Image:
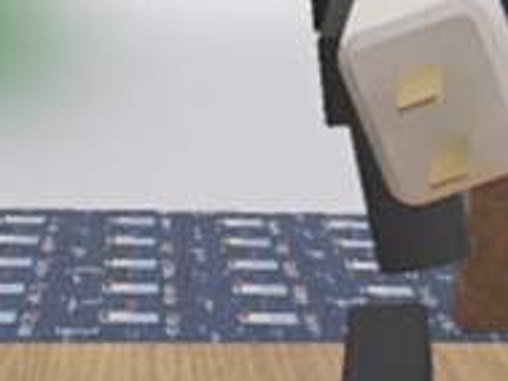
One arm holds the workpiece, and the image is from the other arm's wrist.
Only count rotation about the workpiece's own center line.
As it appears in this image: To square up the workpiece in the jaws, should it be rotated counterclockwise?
no
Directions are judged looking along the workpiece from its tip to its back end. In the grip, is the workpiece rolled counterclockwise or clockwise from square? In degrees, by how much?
counterclockwise, 16 deg
